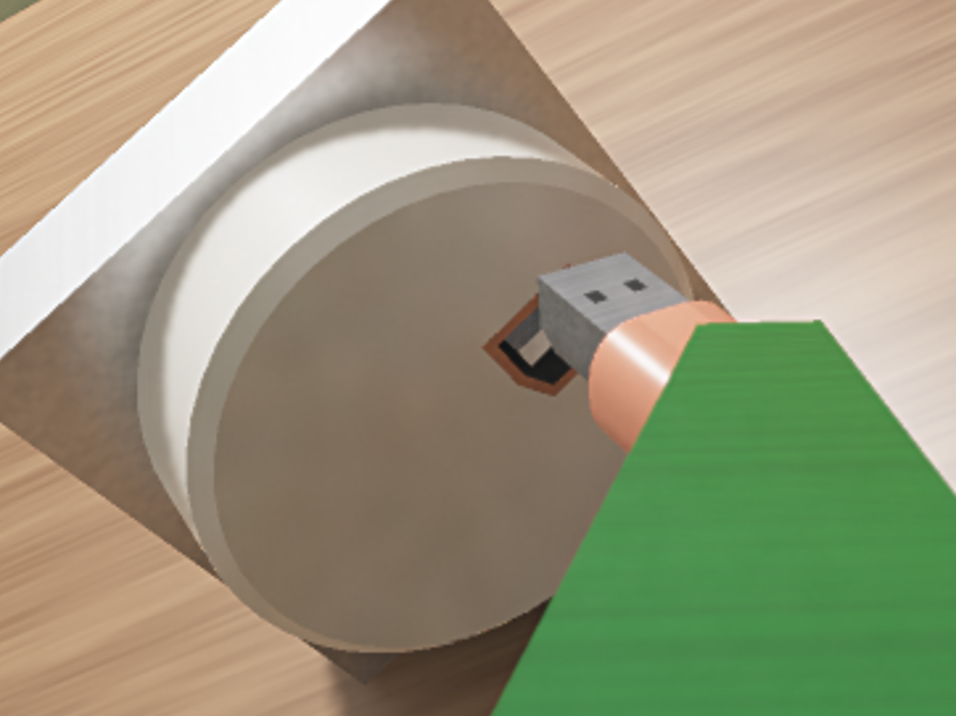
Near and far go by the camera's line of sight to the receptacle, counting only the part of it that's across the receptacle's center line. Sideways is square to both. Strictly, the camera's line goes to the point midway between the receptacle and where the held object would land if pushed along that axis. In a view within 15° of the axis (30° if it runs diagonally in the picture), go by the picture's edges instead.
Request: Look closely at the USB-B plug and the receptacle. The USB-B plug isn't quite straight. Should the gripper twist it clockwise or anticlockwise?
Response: anticlockwise
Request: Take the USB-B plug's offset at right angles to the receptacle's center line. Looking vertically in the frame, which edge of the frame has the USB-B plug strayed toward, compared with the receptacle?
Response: The top edge
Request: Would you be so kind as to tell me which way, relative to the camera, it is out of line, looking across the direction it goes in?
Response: Toward the camera
